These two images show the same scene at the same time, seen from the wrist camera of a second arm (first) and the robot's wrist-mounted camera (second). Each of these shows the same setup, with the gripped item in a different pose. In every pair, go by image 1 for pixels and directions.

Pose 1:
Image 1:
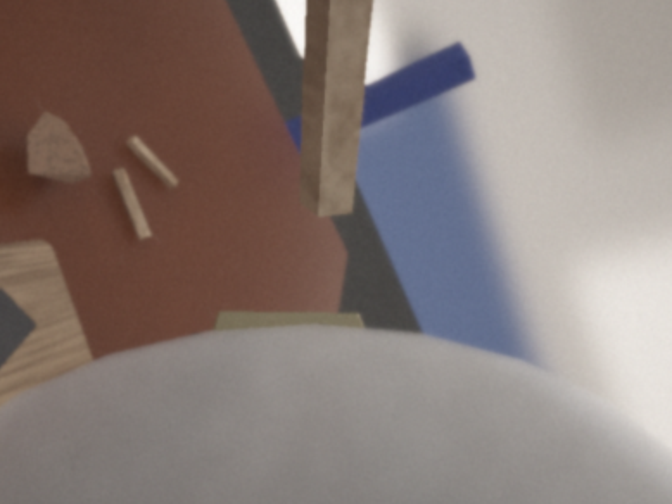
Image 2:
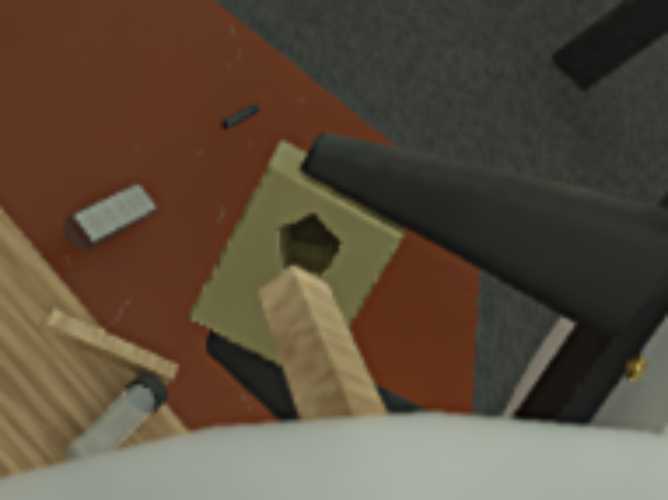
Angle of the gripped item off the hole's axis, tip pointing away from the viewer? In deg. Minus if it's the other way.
+18

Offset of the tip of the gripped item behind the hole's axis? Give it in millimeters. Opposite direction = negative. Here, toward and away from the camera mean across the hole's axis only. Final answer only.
+0.2
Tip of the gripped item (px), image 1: (328, 203)
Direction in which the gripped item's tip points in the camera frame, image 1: [0.00, 0.79, 0.61]

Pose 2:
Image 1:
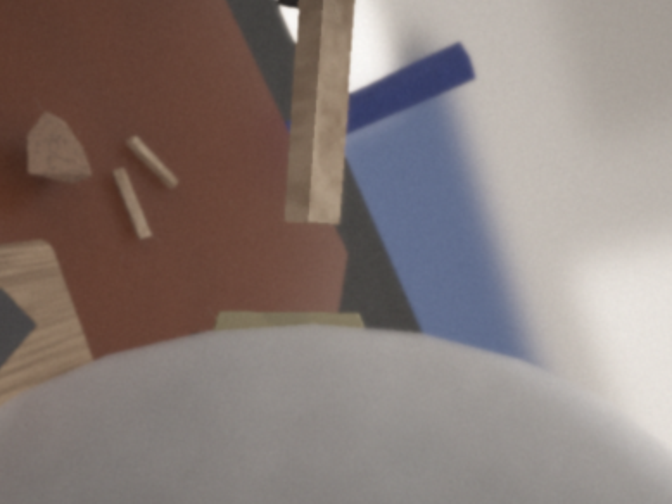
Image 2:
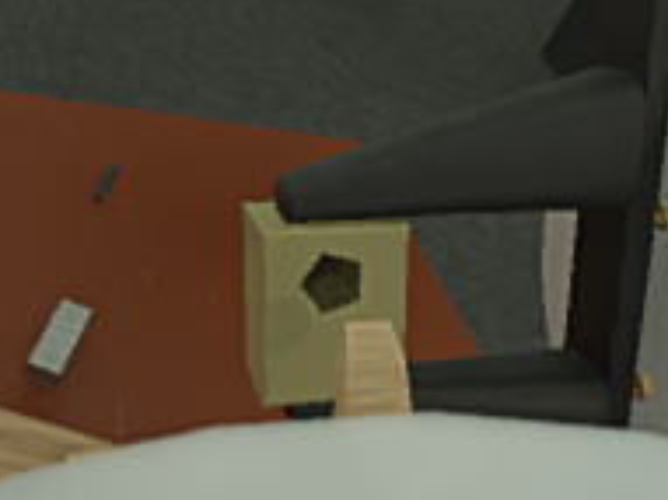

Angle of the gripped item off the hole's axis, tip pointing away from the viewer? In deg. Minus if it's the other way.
-15

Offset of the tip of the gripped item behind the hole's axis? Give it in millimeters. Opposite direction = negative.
-0.7
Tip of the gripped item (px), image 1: (312, 222)
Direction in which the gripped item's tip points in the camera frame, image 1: [-0.06, 0.99, 0.09]
